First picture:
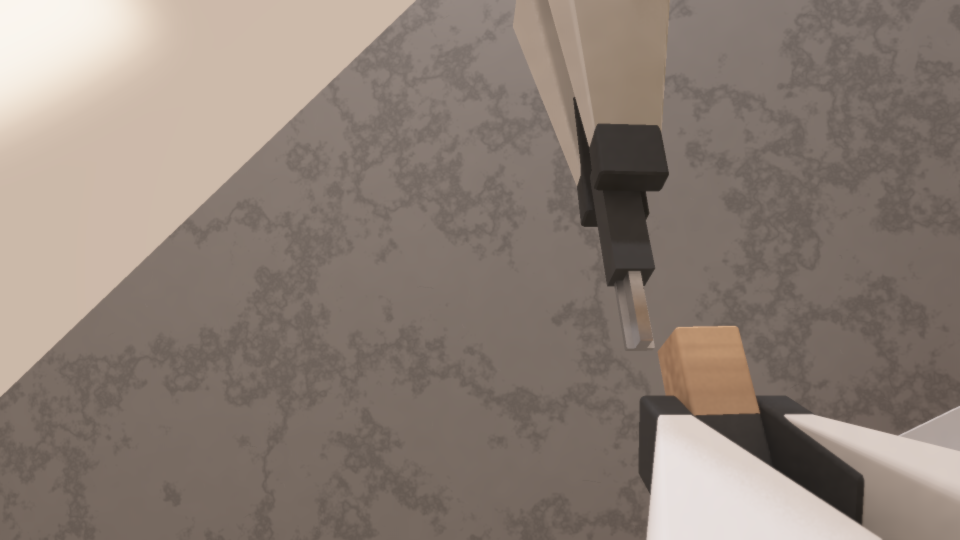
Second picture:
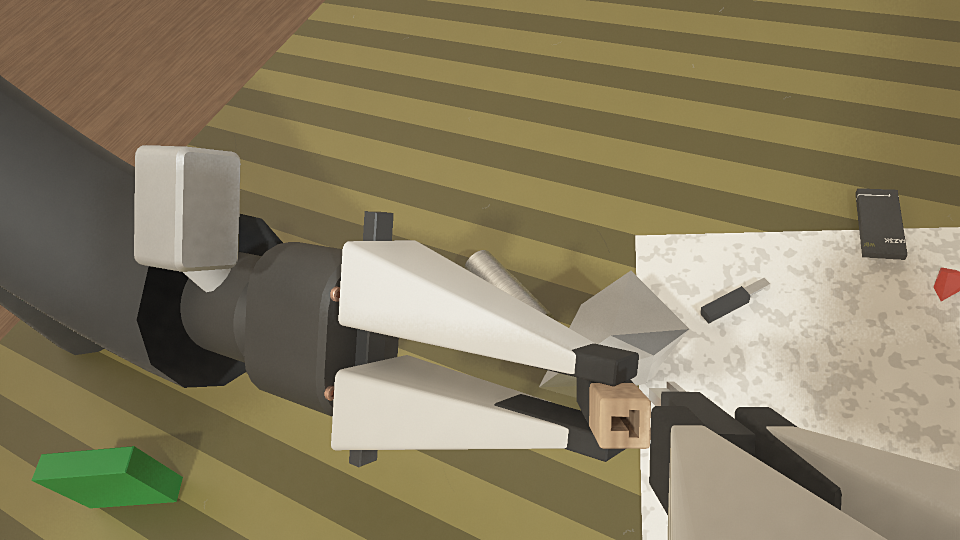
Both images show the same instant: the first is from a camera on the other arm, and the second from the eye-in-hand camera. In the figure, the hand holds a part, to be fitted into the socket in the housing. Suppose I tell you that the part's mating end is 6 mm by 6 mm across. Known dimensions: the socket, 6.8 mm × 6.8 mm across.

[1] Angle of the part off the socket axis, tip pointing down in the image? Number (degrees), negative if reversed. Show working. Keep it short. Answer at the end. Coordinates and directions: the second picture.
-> Tip at (660, 393)
10 mm back along its center line: (672, 404)
If it were straight, that would be at (672, 404)
The difference has a component of 0.0 px down in the image
At about 4.37 px/mm, that's 0.0 / 4.37 = 0.0 mm
Its rear end leans asin(0.0 / 10) = 0° that way
Final answer: 0
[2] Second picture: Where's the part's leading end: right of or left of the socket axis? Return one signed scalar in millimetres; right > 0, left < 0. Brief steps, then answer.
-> Tip at (660, 393), socket at (625, 424)
Gap along the axis ≈ 2.0 mm
Pushed straight in, it lands at (658, 391)
Its miss has a component of 33.0 px right
Scale that way ≈ 4.11 px/mm
Offset = 33.0 / 4.11 = 8.0 mm
Final answer: 8.0
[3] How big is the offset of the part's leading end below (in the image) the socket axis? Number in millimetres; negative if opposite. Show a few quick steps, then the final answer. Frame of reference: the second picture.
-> Tip at (660, 393), socket at (625, 424)
Gap along the axis ≈ 2.0 mm
Pushed straight in, it lands at (658, 391)
Its miss has a component of 32.8 px up in the image
Scale that way ≈ 4.04 px/mm
Offset = 32.8 / 4.04 = 8.1 mm
Final answer: -8.1
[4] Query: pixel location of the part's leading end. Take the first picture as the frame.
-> (642, 345)
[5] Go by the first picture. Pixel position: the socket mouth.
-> (696, 338)
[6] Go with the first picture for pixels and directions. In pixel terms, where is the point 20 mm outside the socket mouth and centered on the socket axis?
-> (676, 250)
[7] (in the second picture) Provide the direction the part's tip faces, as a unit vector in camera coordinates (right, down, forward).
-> [0.01, -0.06, 1.00]
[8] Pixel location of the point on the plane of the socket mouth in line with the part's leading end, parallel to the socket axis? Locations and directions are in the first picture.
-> (644, 354)
